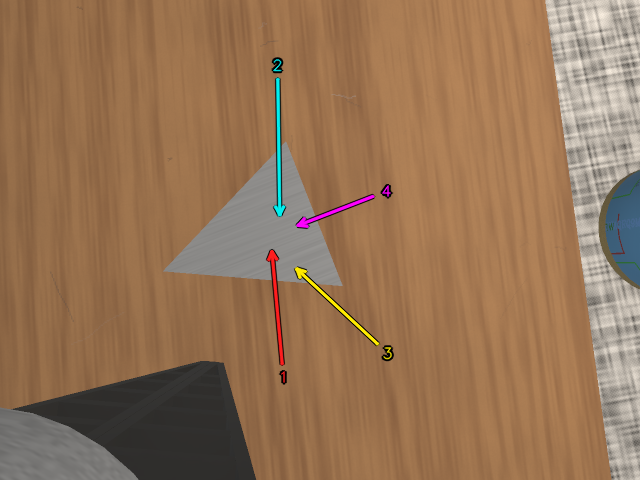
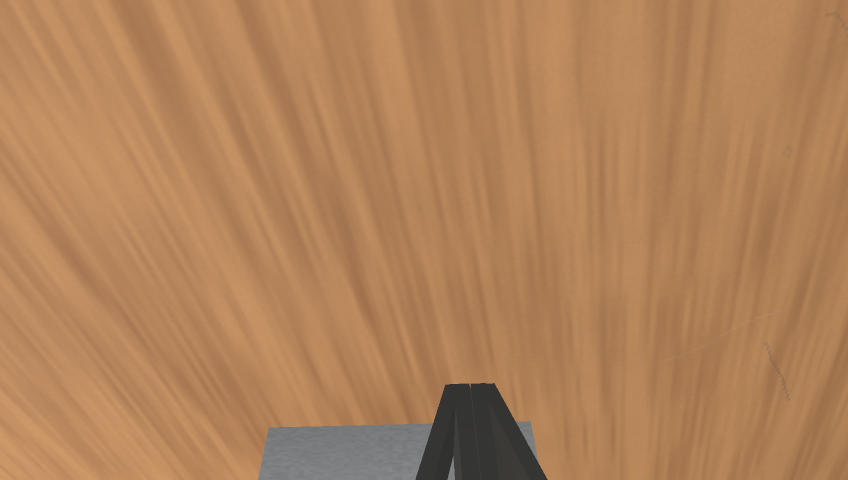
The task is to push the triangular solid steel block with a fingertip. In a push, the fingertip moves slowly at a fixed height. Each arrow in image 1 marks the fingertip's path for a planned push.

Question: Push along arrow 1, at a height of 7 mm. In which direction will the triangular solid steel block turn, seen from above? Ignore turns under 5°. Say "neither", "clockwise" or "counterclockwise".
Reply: neither

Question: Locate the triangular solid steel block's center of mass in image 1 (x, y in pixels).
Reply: (269, 235)
